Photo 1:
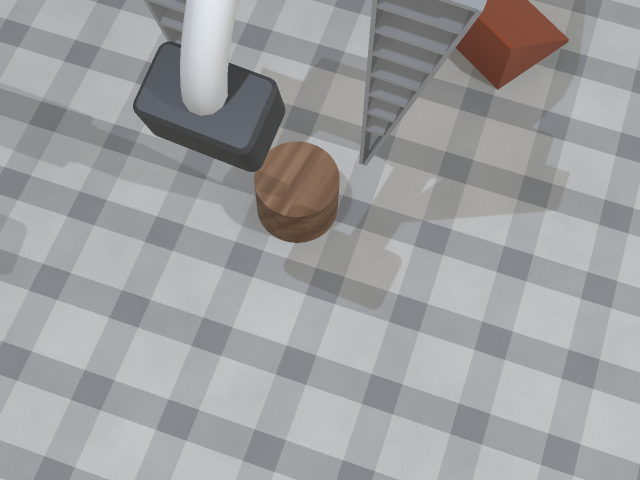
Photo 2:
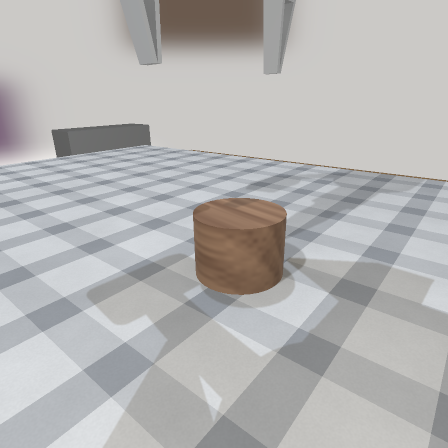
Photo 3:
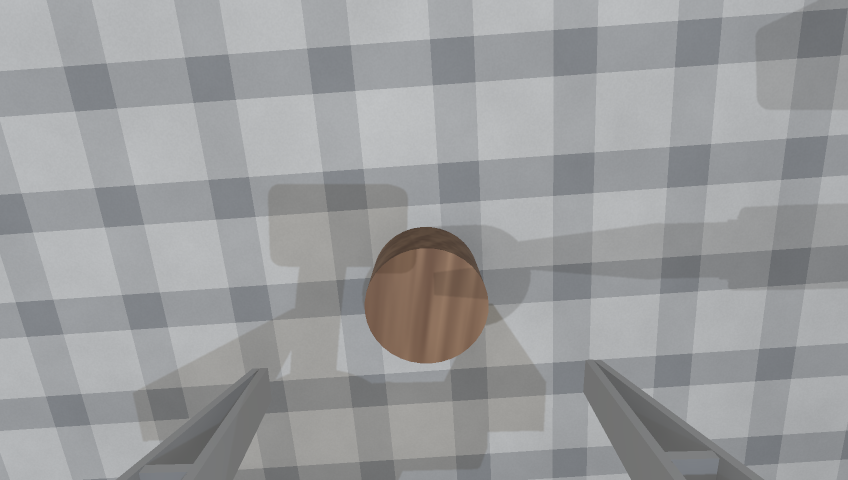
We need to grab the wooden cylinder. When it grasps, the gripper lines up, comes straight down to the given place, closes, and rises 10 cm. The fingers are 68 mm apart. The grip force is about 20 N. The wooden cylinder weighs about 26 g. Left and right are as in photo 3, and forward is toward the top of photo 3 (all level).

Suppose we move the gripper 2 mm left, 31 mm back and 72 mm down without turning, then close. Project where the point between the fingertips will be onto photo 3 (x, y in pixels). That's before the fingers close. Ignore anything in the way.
(417, 350)

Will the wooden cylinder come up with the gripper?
No.

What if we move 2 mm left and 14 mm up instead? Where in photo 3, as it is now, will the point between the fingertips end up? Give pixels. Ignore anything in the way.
(417, 421)

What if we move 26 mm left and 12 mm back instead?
(308, 427)

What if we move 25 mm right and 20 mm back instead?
(535, 458)

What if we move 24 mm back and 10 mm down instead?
(426, 443)
